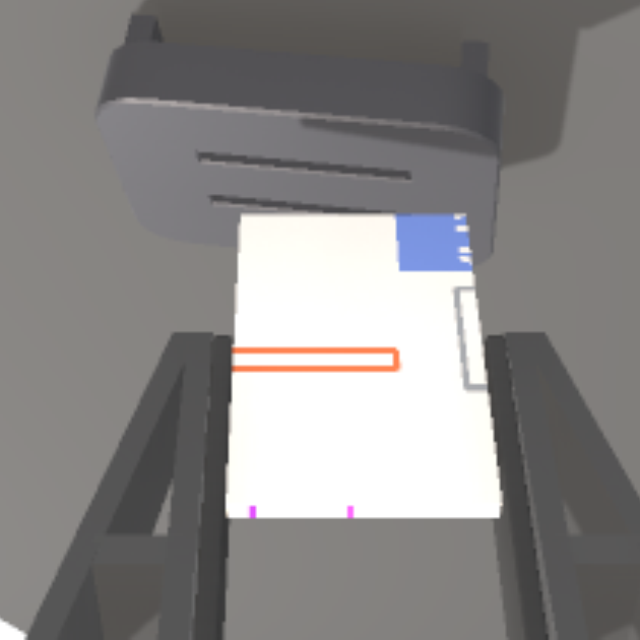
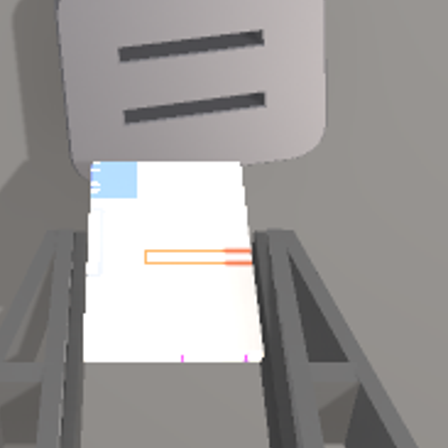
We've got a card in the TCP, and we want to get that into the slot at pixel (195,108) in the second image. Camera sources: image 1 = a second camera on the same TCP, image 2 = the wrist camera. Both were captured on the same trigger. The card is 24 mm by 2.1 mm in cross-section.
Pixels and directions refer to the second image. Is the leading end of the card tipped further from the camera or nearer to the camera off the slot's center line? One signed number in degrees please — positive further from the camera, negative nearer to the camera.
-15

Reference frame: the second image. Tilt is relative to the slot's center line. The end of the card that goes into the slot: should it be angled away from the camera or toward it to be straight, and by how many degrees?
Away from the camera, 15°

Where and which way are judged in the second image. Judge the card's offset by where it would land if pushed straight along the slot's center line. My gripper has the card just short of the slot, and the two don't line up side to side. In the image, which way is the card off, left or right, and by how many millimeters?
Left, 7.7 mm

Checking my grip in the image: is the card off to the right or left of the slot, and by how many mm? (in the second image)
Left, 7.7 mm

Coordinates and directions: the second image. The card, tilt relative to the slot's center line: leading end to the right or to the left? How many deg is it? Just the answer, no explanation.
Right, 12°

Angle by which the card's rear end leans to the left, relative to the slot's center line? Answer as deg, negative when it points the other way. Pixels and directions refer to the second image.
+12

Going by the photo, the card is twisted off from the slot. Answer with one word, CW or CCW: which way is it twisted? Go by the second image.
CW

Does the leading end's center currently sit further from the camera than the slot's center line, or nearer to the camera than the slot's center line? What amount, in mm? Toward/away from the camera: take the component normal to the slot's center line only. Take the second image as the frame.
Further, 3.3 mm

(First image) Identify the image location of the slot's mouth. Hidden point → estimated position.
(303, 167)

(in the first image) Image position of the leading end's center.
(352, 220)

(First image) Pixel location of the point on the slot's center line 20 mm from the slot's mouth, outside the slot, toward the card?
(278, 344)

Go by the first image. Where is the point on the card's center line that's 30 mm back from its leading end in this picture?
(362, 489)

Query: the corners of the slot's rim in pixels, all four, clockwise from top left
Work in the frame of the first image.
(198, 152), (410, 172), (410, 181), (200, 162)

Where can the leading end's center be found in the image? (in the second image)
(166, 164)

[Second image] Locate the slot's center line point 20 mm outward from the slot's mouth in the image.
(221, 174)

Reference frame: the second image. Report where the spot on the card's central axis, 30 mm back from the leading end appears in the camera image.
(172, 342)

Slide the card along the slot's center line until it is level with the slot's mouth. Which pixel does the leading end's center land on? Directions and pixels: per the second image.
(158, 139)

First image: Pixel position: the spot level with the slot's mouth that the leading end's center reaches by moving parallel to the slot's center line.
(360, 153)

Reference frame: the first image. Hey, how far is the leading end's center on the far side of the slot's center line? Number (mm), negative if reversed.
-5.7
